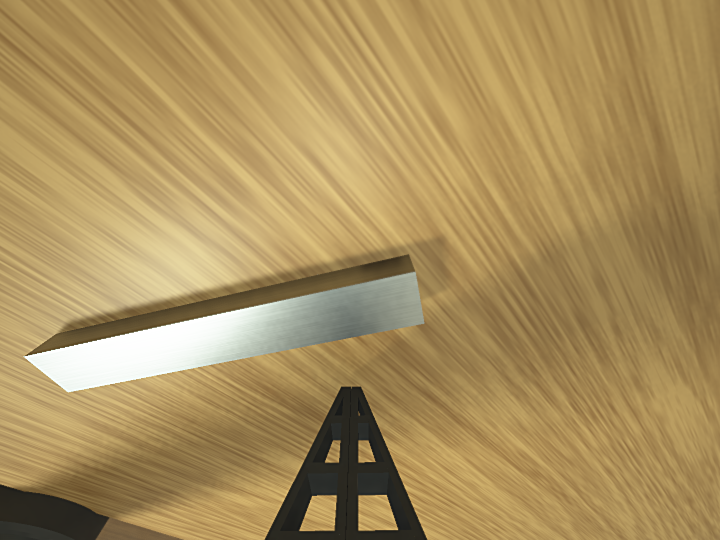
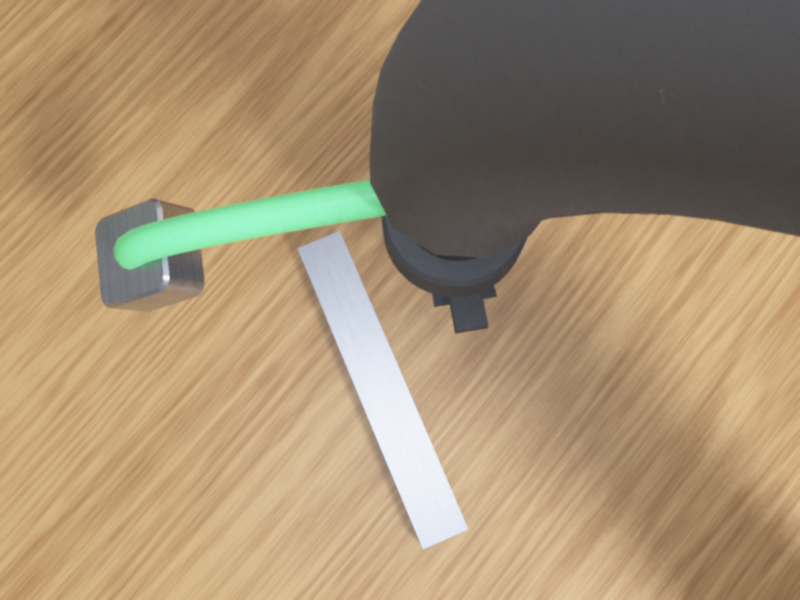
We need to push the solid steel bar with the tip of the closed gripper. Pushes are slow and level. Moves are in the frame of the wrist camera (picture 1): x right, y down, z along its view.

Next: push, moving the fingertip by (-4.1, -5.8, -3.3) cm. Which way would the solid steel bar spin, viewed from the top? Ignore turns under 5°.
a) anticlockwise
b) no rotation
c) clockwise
a

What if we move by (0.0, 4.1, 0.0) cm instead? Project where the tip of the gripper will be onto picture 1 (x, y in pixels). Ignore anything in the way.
(351, 472)

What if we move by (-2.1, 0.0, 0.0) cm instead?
(309, 392)

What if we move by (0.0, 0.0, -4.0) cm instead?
(347, 445)

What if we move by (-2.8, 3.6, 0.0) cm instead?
(295, 463)
